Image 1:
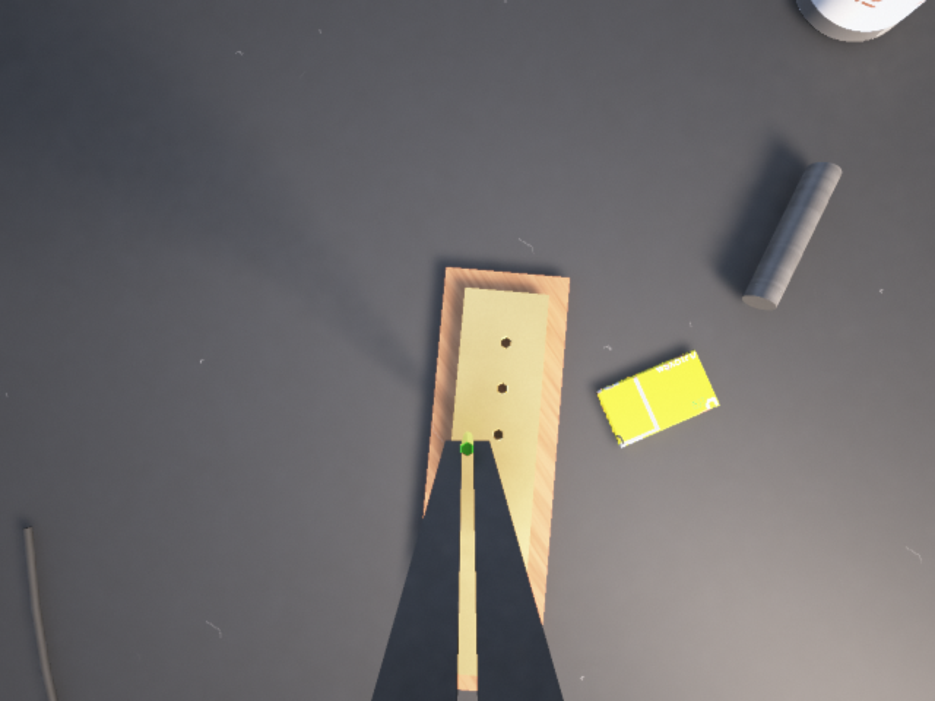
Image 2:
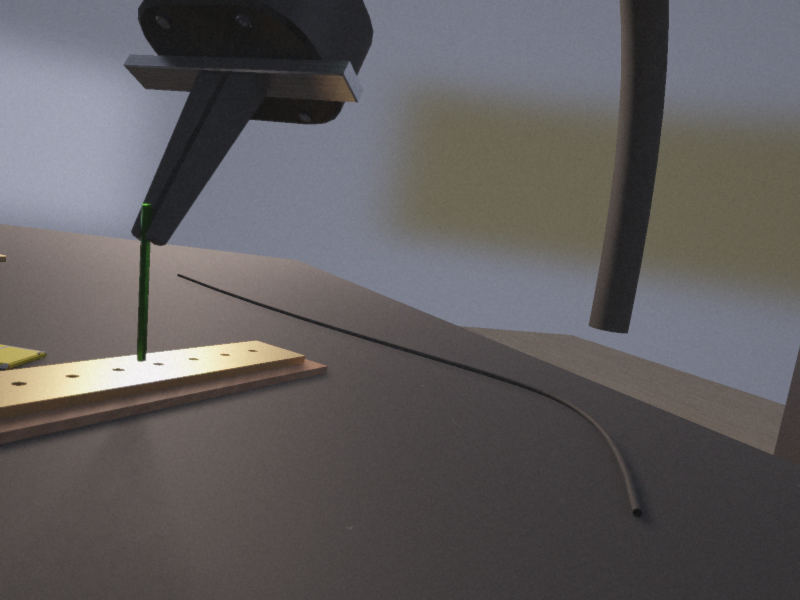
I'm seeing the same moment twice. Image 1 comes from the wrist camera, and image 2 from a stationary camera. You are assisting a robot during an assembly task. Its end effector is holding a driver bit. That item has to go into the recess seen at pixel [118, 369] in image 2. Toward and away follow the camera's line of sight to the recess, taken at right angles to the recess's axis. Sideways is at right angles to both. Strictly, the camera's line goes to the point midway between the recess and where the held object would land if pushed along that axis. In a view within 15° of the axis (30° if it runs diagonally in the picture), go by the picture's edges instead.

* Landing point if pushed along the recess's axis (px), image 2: (139, 377)

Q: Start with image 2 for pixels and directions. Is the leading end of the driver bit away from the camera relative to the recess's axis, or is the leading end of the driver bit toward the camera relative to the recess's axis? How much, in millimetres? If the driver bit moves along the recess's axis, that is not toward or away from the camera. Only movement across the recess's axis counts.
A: Toward, 8 mm

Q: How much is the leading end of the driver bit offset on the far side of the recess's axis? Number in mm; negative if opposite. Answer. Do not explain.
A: -8
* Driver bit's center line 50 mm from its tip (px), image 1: (467, 448)
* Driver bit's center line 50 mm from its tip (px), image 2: (146, 207)
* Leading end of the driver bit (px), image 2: (141, 360)

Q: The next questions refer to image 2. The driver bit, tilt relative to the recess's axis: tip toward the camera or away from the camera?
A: Away

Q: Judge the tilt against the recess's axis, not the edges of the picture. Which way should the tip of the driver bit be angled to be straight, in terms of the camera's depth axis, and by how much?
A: Toward the camera, 4°
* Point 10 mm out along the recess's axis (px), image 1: (500, 439)
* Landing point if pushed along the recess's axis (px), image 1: (467, 433)

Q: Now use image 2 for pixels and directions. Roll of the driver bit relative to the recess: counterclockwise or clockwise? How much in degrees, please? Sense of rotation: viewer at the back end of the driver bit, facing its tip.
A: Unclear from this view: somewhere between 28° clockwise and 10° counterclockwise. A closer look or another angle would help.

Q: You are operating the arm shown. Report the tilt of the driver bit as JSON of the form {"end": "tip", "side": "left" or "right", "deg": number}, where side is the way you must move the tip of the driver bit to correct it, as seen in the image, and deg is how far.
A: {"end": "tip", "side": "left", "deg": 4}

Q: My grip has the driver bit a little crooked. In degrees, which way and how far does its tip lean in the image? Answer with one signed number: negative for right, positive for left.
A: -4°
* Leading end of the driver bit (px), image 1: (467, 436)
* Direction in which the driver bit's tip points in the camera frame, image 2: [-0.12, 0.97, 0.20]
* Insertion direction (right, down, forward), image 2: [-0.16, 0.98, 0.12]
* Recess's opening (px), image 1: (498, 434)
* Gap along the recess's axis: 6 mm

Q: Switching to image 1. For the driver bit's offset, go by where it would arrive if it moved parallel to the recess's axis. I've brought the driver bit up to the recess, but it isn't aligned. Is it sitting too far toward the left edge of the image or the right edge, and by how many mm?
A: The left edge, 10 mm

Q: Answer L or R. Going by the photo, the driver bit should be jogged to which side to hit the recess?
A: R

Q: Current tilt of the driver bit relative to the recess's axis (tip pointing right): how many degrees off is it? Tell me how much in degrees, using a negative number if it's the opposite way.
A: 0
